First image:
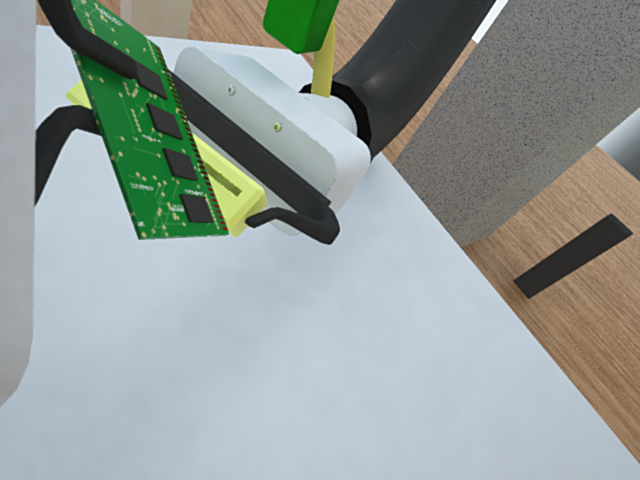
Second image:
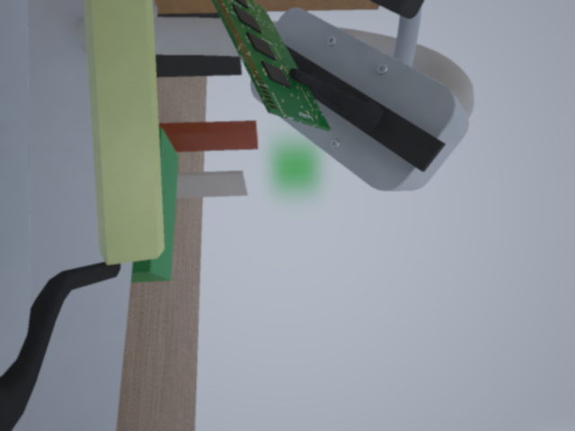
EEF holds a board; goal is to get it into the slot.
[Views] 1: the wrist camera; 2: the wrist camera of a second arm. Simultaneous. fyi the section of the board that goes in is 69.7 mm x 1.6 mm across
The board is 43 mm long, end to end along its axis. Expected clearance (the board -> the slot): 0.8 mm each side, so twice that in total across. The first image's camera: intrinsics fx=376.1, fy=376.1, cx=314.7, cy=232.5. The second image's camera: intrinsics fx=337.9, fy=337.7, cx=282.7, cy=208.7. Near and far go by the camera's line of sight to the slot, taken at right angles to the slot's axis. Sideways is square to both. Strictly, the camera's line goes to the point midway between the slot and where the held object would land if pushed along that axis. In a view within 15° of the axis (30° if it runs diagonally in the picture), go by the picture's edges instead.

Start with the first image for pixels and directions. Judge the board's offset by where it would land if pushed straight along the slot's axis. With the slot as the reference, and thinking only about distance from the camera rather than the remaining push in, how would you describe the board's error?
Closer to the camera than the target
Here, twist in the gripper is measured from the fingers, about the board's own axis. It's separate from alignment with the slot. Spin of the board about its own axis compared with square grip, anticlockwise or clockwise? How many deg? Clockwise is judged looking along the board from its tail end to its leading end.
23.4° anticlockwise
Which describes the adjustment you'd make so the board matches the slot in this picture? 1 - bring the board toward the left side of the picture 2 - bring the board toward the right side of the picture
1
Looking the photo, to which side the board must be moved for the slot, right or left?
Left
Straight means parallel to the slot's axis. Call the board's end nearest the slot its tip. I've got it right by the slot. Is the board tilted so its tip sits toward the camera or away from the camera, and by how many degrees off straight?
Tip away from the camera, 5.2°
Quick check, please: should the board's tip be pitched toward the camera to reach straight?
Yes
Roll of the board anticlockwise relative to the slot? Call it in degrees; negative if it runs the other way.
-31.0
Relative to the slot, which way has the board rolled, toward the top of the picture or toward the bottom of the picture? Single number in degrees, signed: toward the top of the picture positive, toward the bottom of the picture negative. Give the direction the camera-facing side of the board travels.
-31.0
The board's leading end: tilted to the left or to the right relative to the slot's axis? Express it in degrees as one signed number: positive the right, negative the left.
21.2
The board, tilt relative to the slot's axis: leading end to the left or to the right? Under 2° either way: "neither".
right
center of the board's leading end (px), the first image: (192,140)
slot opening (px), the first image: (175,143)
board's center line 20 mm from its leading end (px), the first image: (155,124)
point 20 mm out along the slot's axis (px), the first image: (157,116)
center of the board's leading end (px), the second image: (228,30)
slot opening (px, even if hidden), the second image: (151,78)
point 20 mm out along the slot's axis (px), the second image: (212,87)
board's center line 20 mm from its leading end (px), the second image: (263,49)
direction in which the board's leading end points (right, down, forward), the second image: [-0.57, 0.05, -0.82]
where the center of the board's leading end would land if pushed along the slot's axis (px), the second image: (147,10)
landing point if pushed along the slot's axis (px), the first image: (210,172)
